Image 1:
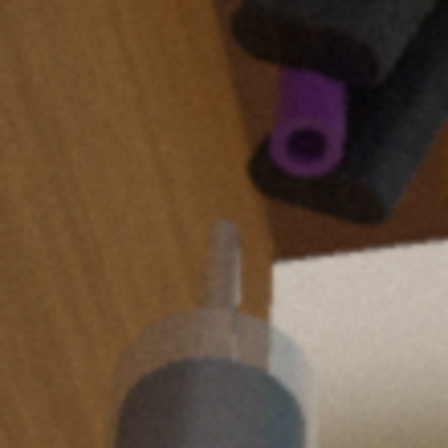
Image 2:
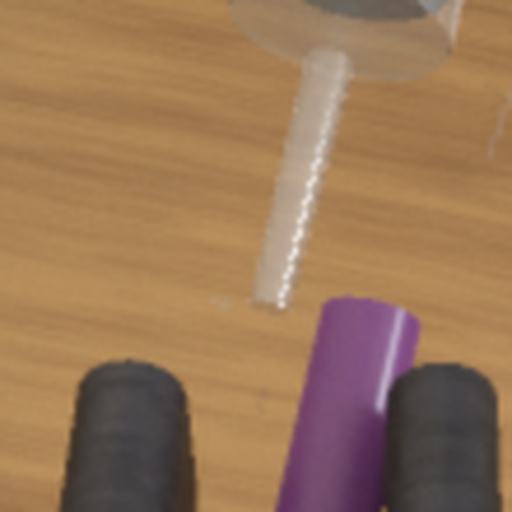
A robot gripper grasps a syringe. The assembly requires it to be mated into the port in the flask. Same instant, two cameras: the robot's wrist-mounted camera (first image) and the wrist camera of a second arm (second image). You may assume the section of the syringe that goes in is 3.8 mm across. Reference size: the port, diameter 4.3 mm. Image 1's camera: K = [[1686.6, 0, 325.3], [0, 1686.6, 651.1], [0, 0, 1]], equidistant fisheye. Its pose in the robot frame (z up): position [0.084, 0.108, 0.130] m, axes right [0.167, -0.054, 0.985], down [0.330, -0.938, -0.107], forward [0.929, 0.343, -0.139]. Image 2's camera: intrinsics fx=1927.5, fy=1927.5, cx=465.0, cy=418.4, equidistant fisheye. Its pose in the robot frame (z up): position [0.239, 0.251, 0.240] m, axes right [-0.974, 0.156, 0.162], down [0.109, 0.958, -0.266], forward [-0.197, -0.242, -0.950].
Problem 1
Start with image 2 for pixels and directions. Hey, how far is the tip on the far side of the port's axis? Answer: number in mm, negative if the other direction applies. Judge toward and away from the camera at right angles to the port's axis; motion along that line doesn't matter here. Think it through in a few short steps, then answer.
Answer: Image 2: tip at [268, 308], port at [371, 317]
Image 1: tip at [223, 232], port at [306, 146]
Let g be the gap along the axis, d the offset away from image 2's camera, and s the offset to the right in image 2
s ≈ -7.5 mm
In image 2 it looks -1.0 mm out along the axis: 0.94 g - 0.35 d - 0.01 s = -1.0
In image 1 it looks -7.9 mm across the axis (right is positive): -0.98 d - 0.22 s = -7.9
Solving: g = 2.5 mm, d = 9.7 mm
Answer: 9.7
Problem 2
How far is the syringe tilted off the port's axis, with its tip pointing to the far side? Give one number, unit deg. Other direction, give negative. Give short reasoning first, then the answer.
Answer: Tip at [268, 308]
20 mm back along its center line: [326, 76]
If it were straight, that would be at [326, 79]
The difference has a component of 3.5 px to the near side
At about 5.7 px/mm, that's 3.5 / 5.7 = 0.6 mm
Its tail end leans asin(0.6 / 20) = 2° that way, so its tip points to the far side
Answer: 2
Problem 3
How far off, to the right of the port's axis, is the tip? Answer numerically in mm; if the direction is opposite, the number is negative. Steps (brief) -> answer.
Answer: Tip at [268, 308], port at [371, 317]
Gap along the axis ≈ 2.4 mm
Pushed straight in, it lands at [261, 337]
Its miss has a component of 102.2 px left
Scale that way ≈ 13.69 px/mm
Offset = 102.2 / 13.69 = 7.5 mm
Answer: -7.5
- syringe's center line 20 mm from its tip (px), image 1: [215, 357]
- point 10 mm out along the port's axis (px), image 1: [303, 203]
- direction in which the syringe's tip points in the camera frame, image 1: [-0.01, -0.76, 0.65]
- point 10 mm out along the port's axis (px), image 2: [400, 191]
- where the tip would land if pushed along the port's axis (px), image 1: [225, 218]
